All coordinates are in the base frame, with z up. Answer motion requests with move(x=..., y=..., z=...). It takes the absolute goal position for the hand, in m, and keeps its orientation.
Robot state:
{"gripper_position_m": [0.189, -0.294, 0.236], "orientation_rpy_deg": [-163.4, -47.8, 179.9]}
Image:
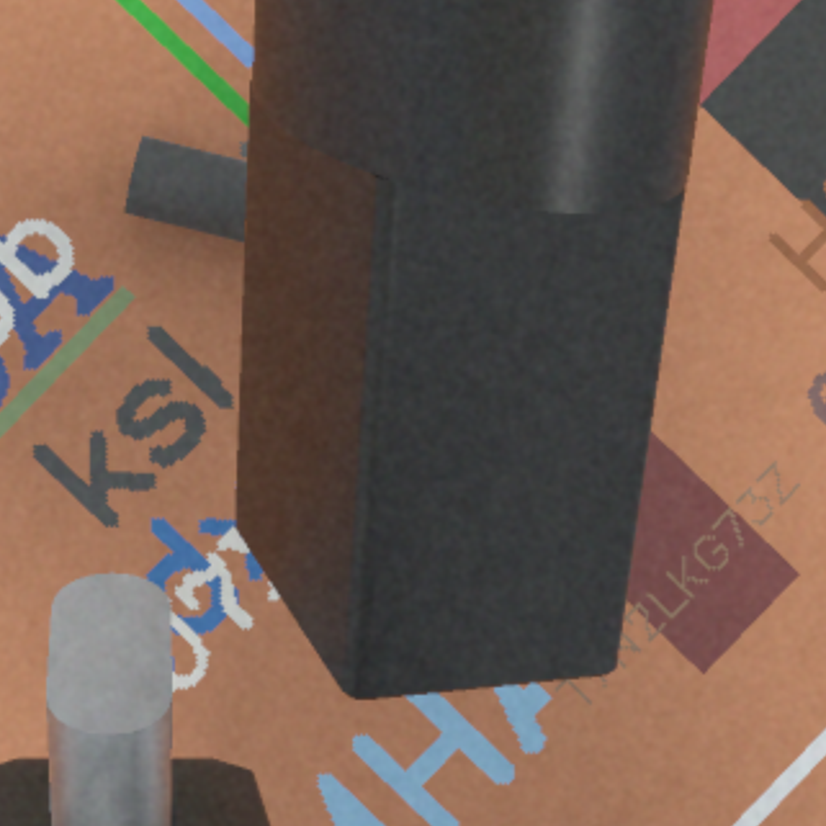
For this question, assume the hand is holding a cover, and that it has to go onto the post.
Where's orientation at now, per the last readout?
[-163.4, -47.8, 179.9]
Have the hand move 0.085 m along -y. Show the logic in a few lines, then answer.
Now at [0.189, -0.294, 0.236]
Move by [0.000, -0.085, 0.000]
x: 0.189 + 0.000 = 0.189
y: -0.294 - 0.085 = -0.379
z: 0.236 + 0.000 = 0.236
So: move(x=0.189, y=-0.379, z=0.236)
